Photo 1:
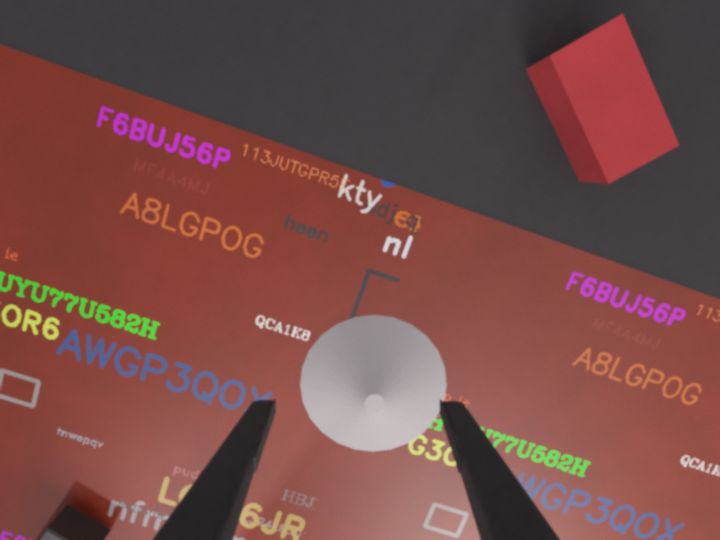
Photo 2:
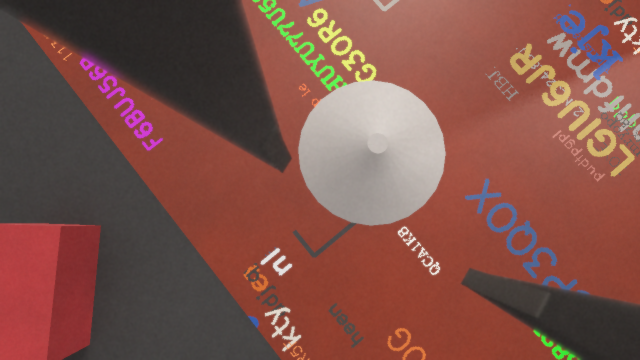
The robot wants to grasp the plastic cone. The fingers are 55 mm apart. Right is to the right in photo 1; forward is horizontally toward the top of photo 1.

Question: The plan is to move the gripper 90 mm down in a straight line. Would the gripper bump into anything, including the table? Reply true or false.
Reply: false
